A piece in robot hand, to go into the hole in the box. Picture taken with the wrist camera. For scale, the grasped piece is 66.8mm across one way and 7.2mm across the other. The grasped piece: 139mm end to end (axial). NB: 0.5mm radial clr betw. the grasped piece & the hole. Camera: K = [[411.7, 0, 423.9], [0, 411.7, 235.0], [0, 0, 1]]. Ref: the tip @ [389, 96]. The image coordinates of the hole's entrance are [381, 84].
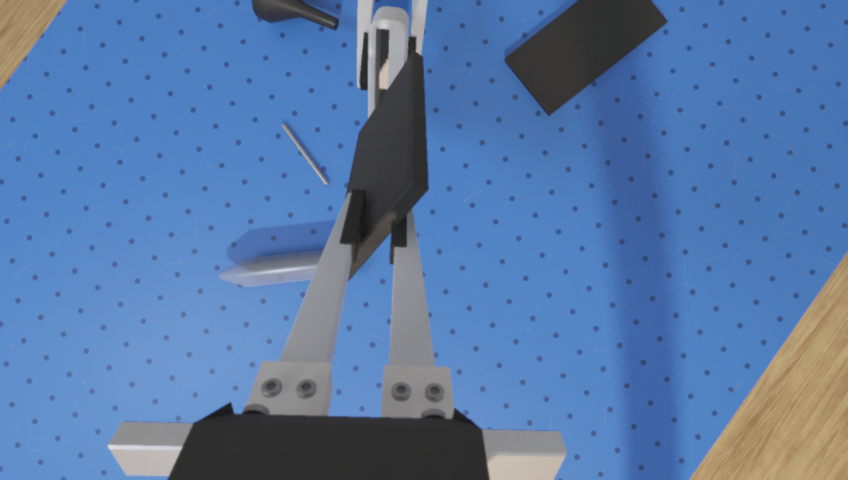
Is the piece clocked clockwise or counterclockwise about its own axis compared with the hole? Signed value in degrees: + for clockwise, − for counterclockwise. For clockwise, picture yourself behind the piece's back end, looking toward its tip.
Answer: 30

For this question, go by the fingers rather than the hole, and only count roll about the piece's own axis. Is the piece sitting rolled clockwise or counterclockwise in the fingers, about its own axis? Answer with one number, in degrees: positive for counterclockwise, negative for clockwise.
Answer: -30

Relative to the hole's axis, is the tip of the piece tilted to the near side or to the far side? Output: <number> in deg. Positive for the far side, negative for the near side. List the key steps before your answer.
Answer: If it were straight, the piece would be seen about 18° from end-on
It's seen about 24° from end-on
Its back end leans 24 - 18 = 6° to the far side, so its tip points to the near side
Answer: -6

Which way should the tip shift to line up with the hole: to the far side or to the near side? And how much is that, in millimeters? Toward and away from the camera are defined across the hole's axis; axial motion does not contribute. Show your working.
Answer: Tip at [389, 96], hole at [381, 84]
Gap along the axis ≈ 12.4 mm
Pushed straight in, it lands at [389, 90]
Its miss has a component of 3.8 px to the far side
Scale that way ≈ 1.5 px/mm
Offset = 3.8 / 1.5 = 2.5 mm
Answer: 2.5 mm to the near side

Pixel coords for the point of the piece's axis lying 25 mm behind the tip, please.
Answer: [387, 113]

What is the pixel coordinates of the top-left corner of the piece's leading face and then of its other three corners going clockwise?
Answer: [413, 51], [421, 56], [367, 135], [360, 131]

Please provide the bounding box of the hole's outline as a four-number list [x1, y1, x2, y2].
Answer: [374, 28, 389, 133]

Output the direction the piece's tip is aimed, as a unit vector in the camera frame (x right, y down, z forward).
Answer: [-0.02, -0.67, 0.74]

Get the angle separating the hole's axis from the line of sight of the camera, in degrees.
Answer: 17

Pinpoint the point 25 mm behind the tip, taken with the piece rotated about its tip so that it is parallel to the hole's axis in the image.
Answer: [387, 110]

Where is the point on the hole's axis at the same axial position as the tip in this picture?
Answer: [380, 90]
